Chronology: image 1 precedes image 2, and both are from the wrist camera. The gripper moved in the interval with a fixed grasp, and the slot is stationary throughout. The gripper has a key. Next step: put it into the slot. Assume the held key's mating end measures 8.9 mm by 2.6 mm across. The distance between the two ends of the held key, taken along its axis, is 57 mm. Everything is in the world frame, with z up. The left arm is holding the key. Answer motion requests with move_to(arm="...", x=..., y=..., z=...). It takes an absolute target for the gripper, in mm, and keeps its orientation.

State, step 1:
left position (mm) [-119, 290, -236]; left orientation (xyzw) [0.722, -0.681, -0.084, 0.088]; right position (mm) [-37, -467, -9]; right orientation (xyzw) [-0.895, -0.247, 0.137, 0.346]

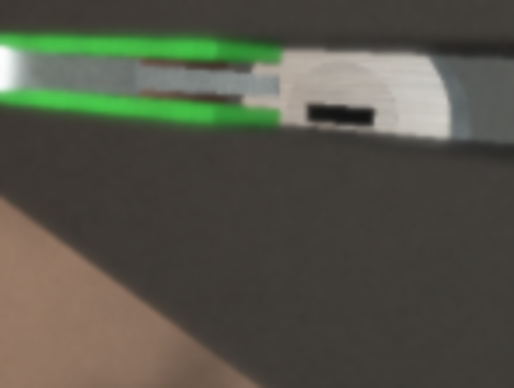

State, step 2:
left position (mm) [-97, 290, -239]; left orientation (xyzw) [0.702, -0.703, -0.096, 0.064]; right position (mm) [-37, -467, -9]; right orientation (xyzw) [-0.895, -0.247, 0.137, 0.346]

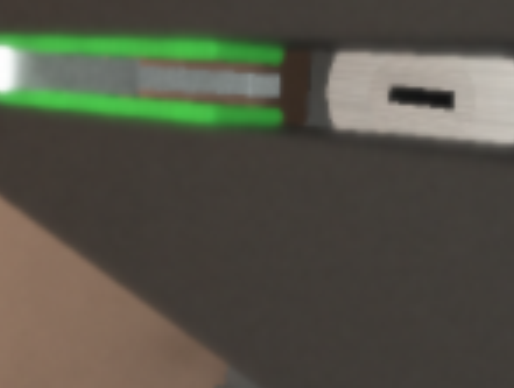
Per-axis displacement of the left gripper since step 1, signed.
[22, 0, -3]
